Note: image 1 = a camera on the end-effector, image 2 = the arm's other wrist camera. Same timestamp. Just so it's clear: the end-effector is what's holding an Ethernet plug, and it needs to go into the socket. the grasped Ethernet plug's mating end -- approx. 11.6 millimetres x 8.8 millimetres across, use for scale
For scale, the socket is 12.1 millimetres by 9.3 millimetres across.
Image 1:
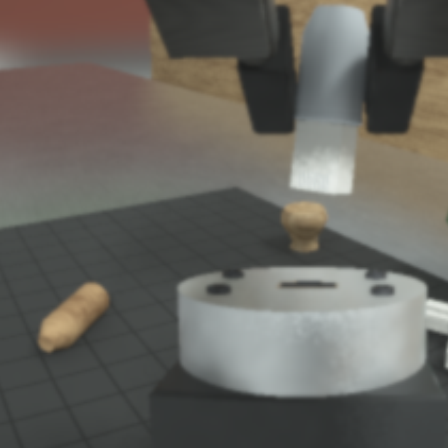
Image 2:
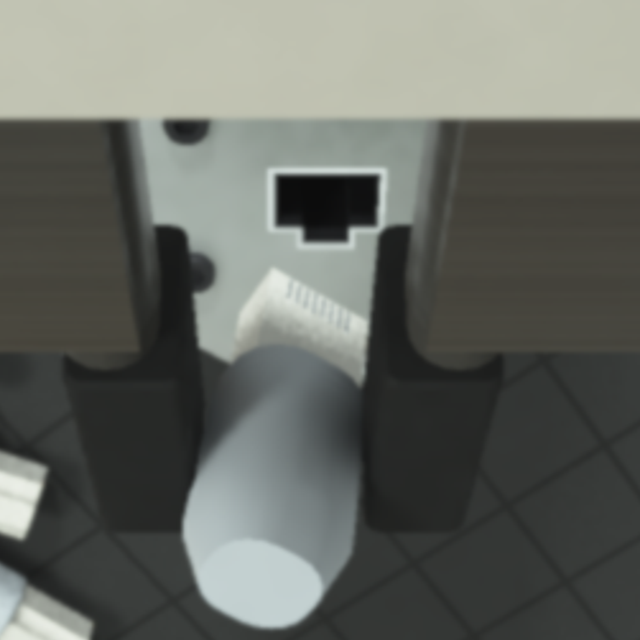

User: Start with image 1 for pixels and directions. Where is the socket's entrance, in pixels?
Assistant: (307, 285)
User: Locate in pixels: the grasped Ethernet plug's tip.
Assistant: (320, 190)
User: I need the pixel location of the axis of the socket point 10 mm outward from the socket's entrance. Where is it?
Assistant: (307, 240)
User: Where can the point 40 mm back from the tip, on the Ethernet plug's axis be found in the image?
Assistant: (339, 11)
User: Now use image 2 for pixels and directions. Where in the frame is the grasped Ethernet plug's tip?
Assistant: (304, 315)
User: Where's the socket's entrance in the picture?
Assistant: (326, 200)
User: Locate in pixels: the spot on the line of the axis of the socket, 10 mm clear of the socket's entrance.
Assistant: (328, 251)
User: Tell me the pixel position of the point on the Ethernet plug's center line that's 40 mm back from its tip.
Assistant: (260, 582)
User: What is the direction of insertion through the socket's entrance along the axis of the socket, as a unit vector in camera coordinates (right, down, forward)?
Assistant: [0.00, -0.72, 0.70]
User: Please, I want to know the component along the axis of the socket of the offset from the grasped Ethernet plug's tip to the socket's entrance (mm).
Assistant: 20.9 mm
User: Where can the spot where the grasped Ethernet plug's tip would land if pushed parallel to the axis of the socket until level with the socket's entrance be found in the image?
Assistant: (302, 205)
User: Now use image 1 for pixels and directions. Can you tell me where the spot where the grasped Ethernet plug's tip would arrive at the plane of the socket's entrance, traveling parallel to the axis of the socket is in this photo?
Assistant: (320, 284)
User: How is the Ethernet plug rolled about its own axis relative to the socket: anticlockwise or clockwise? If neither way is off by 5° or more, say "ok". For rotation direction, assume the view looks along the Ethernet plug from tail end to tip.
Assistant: Clockwise
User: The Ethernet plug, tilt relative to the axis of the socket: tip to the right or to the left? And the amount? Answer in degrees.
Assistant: Left, 6°
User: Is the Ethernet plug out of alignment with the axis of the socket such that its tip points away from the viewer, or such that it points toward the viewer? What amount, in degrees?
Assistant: Away, 3°
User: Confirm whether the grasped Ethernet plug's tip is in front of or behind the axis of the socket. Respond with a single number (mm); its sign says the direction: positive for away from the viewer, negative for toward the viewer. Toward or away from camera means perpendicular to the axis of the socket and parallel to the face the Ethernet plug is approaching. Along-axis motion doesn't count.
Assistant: 0.5
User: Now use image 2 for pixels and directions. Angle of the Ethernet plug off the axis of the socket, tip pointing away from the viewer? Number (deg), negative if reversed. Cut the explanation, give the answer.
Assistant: 3
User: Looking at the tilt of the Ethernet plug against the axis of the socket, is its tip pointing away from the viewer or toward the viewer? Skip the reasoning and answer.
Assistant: Away
